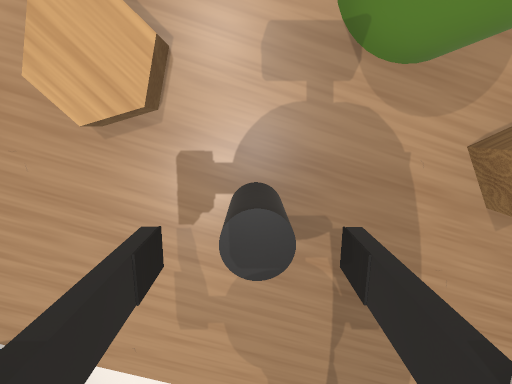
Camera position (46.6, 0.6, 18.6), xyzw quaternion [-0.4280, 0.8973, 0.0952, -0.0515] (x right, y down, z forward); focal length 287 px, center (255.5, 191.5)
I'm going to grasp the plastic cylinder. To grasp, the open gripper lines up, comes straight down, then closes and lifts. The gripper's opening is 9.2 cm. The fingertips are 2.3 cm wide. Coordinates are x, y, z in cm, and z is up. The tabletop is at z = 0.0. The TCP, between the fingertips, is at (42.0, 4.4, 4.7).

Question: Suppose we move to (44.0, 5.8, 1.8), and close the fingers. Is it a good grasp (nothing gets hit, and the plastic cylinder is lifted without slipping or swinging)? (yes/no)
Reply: yes

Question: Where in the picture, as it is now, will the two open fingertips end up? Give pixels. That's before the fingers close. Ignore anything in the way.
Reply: (137, 216) and (289, 217)

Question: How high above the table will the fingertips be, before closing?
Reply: 1.8 cm

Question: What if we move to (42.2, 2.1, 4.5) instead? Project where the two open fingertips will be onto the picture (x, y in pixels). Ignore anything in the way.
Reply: (195, 215) and (375, 216)
